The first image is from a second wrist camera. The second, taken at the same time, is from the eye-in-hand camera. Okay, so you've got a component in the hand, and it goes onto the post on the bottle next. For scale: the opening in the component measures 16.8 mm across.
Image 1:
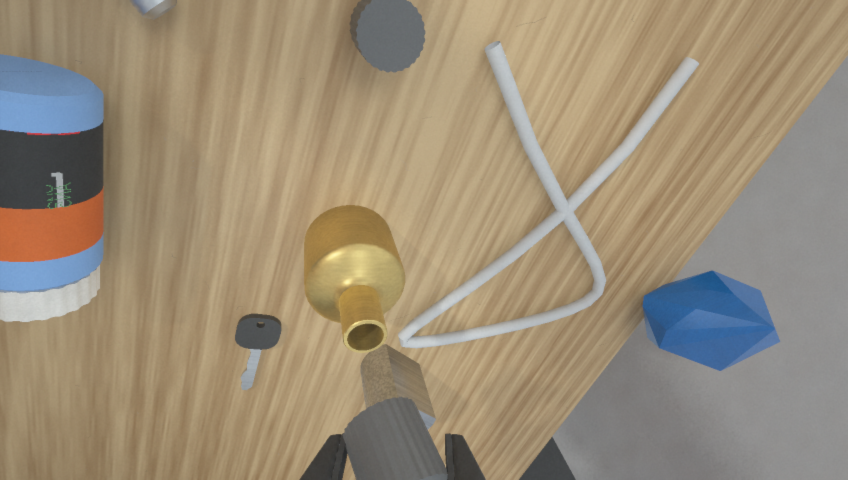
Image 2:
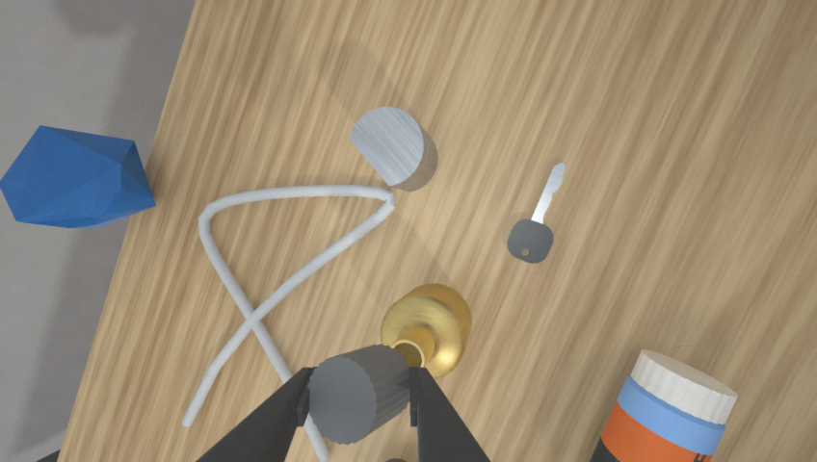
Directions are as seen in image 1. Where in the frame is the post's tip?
(365, 337)
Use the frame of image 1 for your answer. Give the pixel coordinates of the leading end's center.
(380, 421)
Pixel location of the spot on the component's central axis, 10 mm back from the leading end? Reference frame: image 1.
(393, 454)
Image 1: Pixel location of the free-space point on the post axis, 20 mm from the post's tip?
(374, 384)
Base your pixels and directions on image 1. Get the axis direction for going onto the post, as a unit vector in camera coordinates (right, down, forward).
[-0.24, -0.52, 0.82]
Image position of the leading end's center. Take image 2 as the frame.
(381, 380)
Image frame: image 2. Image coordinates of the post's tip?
(405, 358)
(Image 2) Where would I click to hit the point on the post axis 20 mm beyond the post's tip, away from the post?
(391, 378)
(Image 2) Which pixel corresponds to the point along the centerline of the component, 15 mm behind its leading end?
(355, 392)
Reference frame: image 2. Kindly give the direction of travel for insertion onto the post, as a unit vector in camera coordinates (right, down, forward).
[0.24, -0.02, 0.97]
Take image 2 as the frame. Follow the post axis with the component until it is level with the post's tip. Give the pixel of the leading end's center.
(405, 349)
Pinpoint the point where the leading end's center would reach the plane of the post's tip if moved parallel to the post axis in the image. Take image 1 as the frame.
(366, 344)
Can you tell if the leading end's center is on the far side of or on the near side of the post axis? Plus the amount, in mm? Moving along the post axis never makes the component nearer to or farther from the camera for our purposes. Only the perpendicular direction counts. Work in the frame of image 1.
3.6 mm to the far side
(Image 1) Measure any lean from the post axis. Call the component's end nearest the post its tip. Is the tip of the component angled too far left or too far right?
Too far left
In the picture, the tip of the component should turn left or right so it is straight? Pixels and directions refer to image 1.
right
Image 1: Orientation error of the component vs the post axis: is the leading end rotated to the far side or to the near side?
Near side
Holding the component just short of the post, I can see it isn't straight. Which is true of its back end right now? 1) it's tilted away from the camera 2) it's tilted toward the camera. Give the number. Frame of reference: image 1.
1
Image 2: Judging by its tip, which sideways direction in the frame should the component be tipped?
Left
